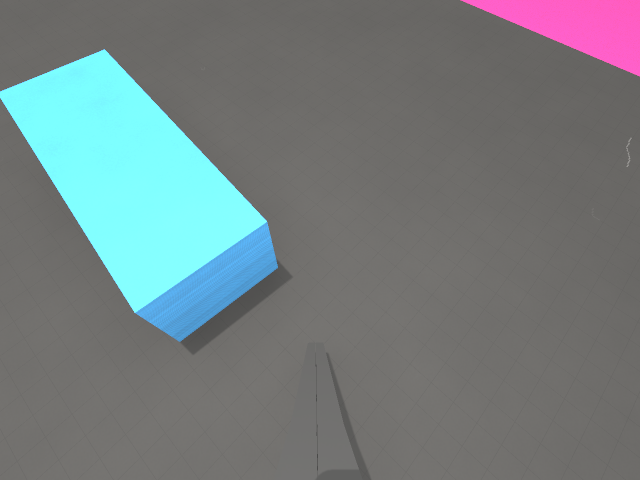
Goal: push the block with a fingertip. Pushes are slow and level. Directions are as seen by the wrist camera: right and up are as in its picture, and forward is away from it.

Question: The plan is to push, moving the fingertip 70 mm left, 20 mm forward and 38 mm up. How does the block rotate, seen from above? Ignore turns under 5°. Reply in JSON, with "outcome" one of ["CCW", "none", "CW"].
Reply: {"outcome": "CW"}

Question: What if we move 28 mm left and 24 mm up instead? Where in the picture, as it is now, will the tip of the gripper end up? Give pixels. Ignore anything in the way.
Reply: [249, 296]

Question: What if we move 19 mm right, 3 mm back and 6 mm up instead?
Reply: [361, 341]
